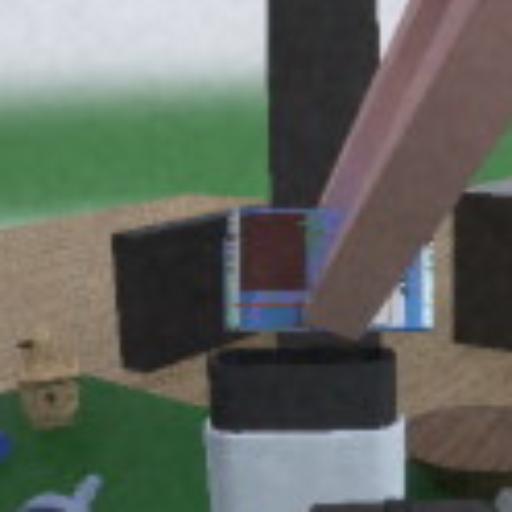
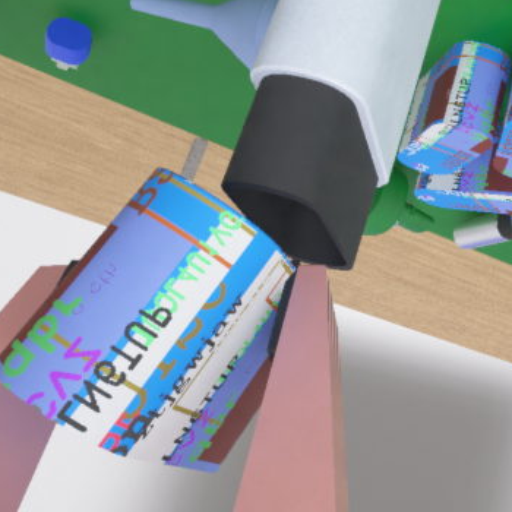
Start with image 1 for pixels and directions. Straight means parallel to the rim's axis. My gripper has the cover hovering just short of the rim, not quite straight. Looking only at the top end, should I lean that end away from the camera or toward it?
Toward the camera.
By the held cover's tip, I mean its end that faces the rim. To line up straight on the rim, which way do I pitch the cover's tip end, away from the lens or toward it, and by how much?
Away from the lens, 18.1°
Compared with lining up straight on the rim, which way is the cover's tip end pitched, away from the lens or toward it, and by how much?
Toward the lens, 18.1°
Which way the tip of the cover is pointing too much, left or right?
It points too much to the left.
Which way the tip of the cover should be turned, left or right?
It should be turned to the right.
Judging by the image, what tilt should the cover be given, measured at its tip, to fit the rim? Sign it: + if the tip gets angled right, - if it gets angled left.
1.7°
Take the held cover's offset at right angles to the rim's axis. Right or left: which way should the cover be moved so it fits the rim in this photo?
left
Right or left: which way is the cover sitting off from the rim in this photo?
right
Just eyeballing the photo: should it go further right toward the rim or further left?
It should go further left.
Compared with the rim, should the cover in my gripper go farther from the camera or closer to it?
It should go closer to the camera.
